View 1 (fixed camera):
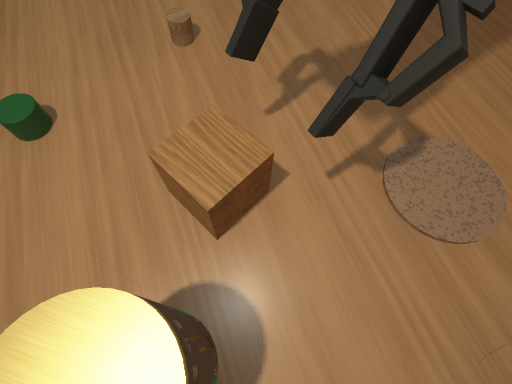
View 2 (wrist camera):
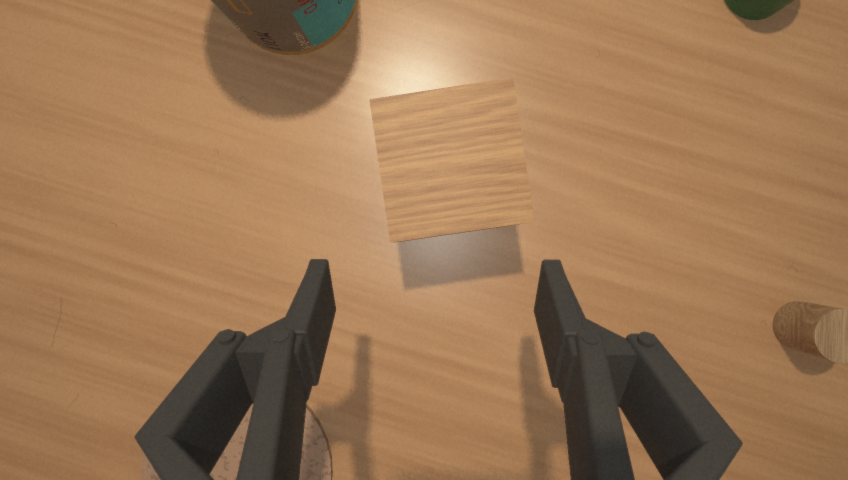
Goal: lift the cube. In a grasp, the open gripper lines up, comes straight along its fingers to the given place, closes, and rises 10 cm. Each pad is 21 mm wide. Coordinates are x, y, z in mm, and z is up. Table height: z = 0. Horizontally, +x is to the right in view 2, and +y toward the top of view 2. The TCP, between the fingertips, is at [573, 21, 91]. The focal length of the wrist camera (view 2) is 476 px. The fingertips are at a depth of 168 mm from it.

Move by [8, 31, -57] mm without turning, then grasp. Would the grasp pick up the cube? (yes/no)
yes
